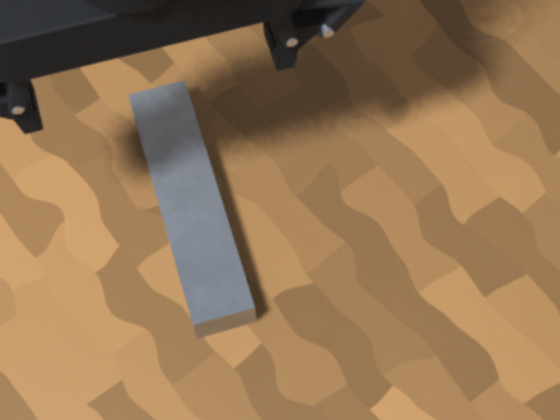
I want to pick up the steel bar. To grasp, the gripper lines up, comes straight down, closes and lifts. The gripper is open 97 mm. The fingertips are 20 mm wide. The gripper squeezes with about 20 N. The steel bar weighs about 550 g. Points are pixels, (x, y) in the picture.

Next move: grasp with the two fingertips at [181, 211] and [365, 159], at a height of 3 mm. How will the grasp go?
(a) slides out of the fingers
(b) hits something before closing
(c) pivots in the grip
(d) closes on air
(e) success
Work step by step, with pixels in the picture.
Way in: a finger hits the steel bar at [183, 215].
Answer: b
